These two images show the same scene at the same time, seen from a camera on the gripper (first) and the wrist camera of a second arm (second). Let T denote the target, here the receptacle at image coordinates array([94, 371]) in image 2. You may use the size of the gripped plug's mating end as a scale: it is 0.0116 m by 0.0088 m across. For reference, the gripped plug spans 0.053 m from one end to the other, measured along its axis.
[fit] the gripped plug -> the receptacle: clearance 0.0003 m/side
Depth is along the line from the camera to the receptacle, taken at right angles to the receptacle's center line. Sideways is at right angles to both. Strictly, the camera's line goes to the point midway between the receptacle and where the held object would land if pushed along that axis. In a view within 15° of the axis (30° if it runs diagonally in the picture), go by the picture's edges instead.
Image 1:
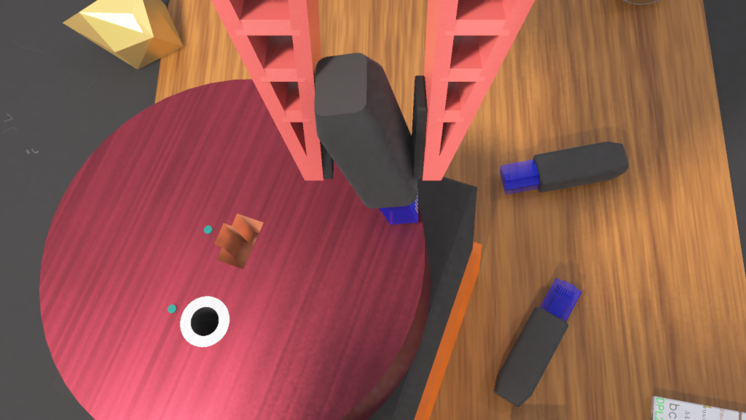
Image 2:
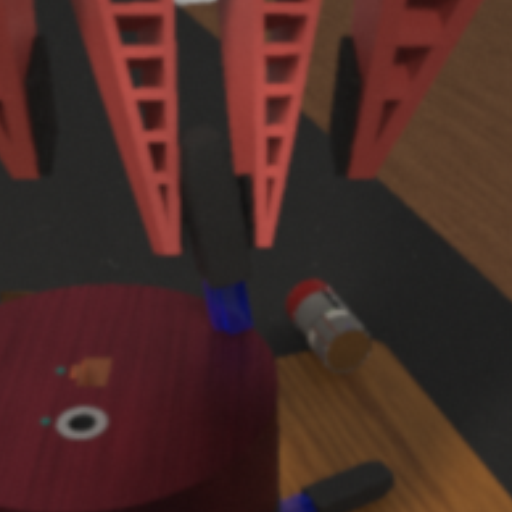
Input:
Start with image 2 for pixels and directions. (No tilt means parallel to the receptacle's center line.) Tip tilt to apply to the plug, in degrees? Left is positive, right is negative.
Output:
+8°
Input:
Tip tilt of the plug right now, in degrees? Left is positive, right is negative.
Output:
-8°
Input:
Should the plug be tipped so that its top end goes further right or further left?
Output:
right
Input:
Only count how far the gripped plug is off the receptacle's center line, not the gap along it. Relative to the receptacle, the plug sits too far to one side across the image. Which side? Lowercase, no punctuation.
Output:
right
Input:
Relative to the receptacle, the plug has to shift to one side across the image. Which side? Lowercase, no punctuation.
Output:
left
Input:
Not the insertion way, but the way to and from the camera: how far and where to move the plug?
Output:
17 mm closer to the camera
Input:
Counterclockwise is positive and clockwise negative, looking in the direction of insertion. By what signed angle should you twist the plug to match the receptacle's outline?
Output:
-21°
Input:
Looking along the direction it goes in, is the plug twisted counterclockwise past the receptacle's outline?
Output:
Yes.
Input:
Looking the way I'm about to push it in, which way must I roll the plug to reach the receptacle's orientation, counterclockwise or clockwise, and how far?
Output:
Clockwise, 21°.
